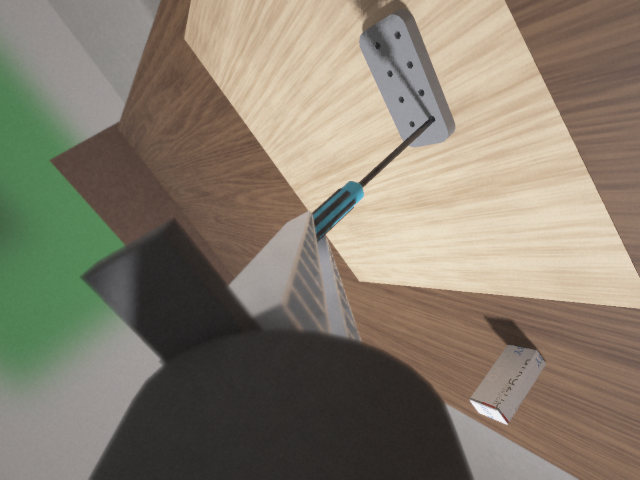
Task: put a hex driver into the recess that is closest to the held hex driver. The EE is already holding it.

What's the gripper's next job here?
It's lined up and straight, so guide it straight in.
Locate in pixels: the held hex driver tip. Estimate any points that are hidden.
(430, 121)
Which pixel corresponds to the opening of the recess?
(432, 119)
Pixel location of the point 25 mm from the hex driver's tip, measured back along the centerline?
(405, 143)
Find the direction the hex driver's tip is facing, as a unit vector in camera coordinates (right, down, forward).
[0.67, -0.63, 0.40]
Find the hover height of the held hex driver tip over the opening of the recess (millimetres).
1.9
